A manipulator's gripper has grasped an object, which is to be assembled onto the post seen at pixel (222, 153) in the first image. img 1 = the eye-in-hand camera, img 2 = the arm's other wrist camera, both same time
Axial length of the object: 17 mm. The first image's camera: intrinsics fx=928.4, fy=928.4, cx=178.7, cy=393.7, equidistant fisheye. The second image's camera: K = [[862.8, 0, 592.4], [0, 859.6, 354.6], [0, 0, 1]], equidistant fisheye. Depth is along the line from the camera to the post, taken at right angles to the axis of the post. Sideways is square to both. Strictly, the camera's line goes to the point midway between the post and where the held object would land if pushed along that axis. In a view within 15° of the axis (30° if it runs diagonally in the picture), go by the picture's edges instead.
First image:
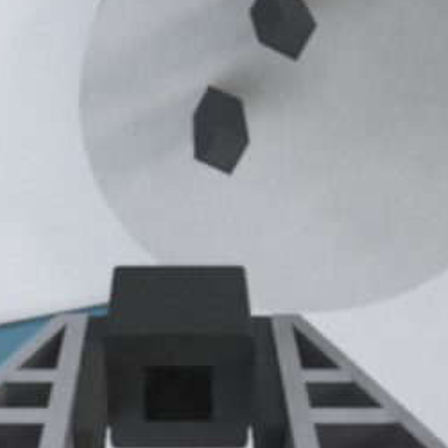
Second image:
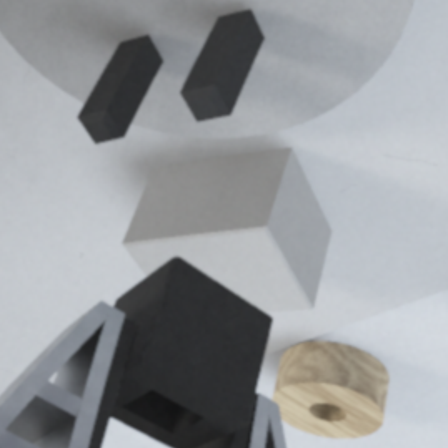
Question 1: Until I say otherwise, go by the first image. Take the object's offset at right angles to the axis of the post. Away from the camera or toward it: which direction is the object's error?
Away from the camera.

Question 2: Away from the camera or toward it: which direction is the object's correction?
Toward the camera.

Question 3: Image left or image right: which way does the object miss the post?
Image left

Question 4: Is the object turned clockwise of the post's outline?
No.

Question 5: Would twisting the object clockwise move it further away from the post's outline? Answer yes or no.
No

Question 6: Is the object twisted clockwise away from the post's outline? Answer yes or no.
No
